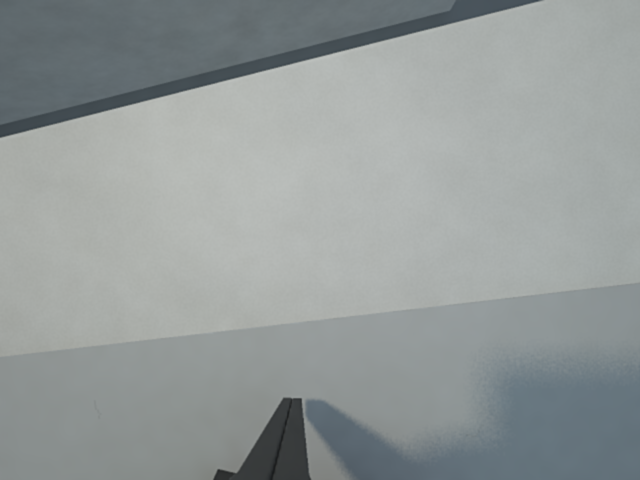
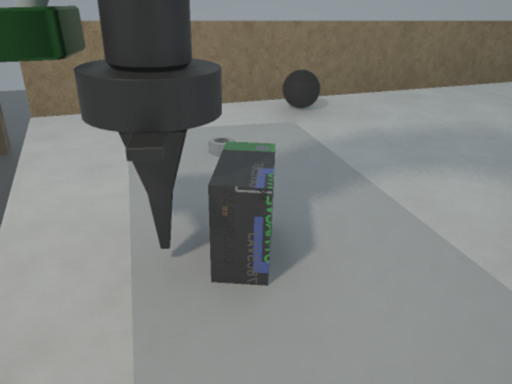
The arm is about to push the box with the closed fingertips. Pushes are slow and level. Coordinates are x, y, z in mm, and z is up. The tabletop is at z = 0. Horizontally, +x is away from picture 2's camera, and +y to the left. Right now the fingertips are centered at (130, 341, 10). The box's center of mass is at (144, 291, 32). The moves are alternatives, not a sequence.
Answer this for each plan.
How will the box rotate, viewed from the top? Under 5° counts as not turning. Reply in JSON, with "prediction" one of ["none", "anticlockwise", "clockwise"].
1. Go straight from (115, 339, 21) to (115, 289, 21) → {"prediction": "anticlockwise"}
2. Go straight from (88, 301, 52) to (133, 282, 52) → {"prediction": "anticlockwise"}
